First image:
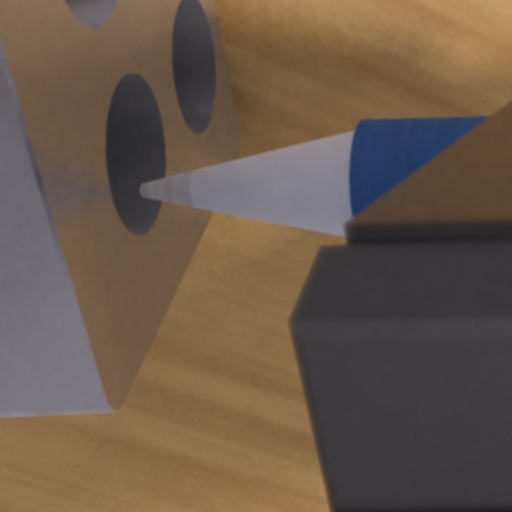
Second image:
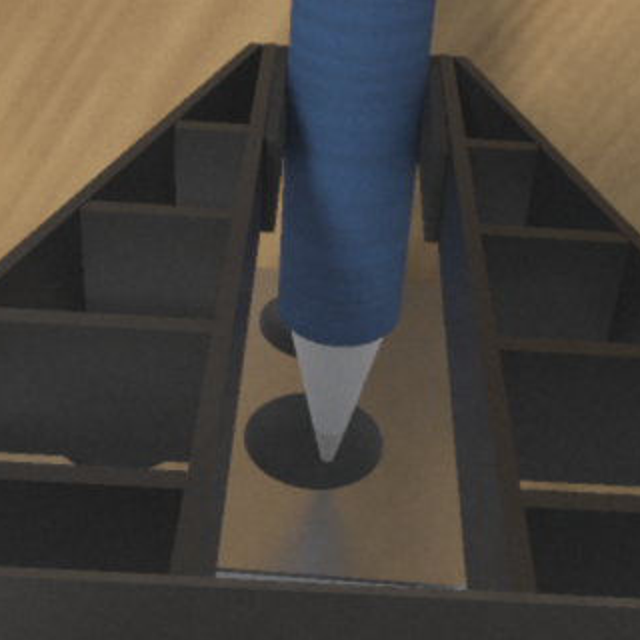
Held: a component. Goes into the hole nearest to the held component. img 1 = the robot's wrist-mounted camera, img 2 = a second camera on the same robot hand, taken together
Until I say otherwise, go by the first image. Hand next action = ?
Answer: Swing the component's rear end 5° to the far side, pivoting on its leading end. Move the component 4.5 mm toward the top of the picture and 4.3 mm to the far side. Then guide it straight in.
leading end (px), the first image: [142, 190]
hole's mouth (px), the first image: [137, 154]
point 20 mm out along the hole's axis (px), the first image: [296, 150]
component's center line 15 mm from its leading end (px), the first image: [262, 187]
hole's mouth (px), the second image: [314, 438]
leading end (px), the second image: [327, 457]
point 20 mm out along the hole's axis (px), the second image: [326, 328]
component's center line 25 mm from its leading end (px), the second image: [337, 322]
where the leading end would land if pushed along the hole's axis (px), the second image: [325, 468]
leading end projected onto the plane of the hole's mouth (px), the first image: [126, 190]
